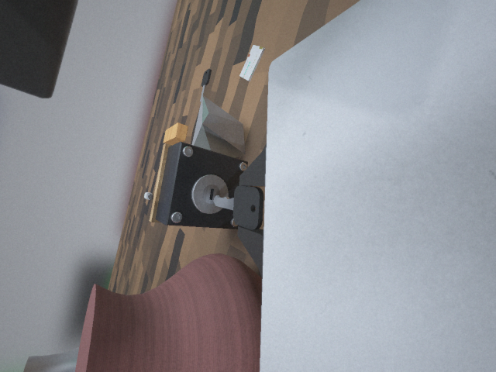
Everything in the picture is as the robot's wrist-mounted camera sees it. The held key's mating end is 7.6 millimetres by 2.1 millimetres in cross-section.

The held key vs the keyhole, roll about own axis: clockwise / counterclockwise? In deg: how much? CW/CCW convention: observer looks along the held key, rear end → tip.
8 degrees counterclockwise

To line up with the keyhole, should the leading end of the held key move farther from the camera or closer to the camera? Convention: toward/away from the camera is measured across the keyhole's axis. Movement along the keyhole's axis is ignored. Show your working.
Tip at [215, 199], keyhole at [211, 194]
Gap along the axis ≈ 1.2 mm
Pushed straight in, it lands at [214, 199]
Its miss has a component of 3.1 px farther from the camera
Scale that way ≈ 1.28 px/mm
Offset = 3.1 / 1.28 = 2.4 mm
=> Closer

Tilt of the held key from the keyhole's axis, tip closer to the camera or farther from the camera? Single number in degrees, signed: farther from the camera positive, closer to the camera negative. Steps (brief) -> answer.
If it were straight, the held key would be seen about 28° from end-on
It's seen about 30° from end-on
Its rear end leans 30 - 28 = 2° farther from the camera, so its tip points closer to the camera
=> -2

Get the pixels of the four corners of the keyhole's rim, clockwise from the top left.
[211, 188], [214, 189], [212, 200], [209, 199]

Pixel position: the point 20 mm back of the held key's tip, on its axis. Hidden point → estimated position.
[230, 203]

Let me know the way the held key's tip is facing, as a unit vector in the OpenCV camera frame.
[-0.62, -0.05, 0.78]

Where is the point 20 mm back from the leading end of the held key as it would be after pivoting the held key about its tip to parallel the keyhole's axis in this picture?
[229, 201]

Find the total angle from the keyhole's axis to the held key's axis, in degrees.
3
